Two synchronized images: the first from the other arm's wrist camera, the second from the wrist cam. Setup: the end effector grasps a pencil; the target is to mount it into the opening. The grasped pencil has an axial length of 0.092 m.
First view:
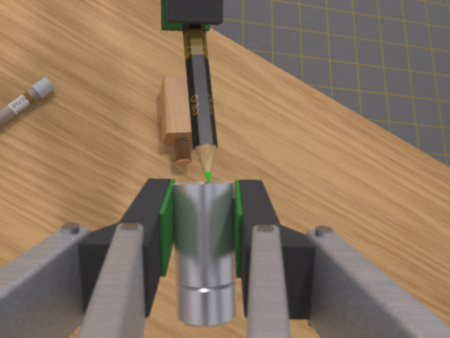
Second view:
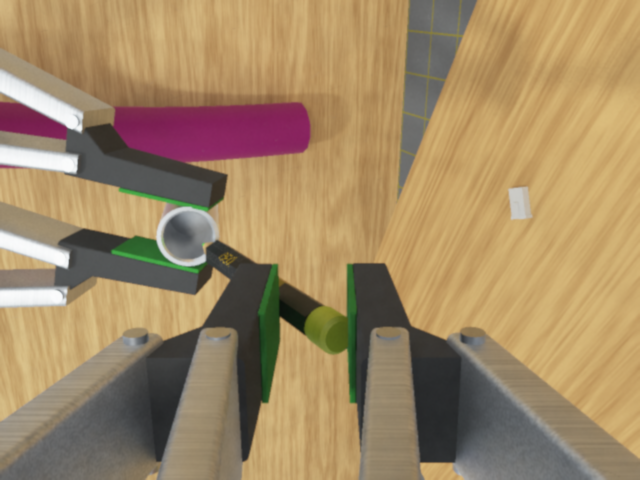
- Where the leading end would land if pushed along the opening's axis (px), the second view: (203, 244)
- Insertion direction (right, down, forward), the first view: [0.03, 1.00, 0.02]
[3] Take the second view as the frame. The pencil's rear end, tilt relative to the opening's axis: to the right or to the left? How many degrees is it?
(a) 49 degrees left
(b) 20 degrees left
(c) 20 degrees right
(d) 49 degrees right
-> c
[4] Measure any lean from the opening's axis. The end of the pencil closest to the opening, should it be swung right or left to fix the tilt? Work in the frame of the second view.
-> It should be swung right.
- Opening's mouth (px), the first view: (203, 183)
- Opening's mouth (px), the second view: (188, 236)
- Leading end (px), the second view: (203, 244)
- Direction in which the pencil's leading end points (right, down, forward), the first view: [0.10, 0.94, -0.32]
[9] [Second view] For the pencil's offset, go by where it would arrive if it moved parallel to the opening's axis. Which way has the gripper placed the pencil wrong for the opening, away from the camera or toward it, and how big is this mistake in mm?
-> Away from the camera, 2.2 mm.
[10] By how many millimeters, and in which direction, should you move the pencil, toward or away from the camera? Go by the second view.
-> 2.2 mm toward the camera
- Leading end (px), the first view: (208, 181)
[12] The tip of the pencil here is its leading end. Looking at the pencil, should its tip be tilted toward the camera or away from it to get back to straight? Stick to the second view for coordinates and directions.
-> toward
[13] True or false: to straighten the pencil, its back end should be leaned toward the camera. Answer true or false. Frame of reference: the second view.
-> false
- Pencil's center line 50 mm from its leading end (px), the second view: (263, 284)
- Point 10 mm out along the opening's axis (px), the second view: (187, 244)
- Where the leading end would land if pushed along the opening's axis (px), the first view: (208, 182)
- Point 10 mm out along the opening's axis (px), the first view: (202, 154)
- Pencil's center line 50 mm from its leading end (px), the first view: (197, 63)
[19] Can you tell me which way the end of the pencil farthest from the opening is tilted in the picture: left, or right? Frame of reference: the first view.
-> Left
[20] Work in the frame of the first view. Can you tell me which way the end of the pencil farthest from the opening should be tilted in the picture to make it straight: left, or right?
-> Right
